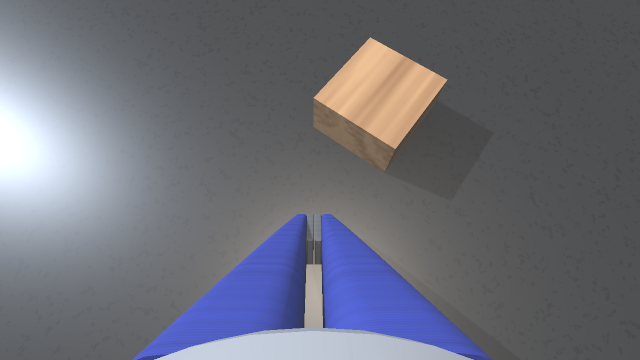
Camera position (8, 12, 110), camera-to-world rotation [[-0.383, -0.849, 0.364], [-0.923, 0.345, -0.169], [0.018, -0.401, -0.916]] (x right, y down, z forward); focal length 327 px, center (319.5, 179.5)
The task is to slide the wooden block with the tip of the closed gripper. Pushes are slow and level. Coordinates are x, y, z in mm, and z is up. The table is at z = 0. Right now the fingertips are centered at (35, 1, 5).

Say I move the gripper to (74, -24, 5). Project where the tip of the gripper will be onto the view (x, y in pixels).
(335, 111)

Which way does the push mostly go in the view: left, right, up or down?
up

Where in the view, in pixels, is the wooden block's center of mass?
(377, 104)

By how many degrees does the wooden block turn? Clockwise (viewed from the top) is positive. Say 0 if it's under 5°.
23
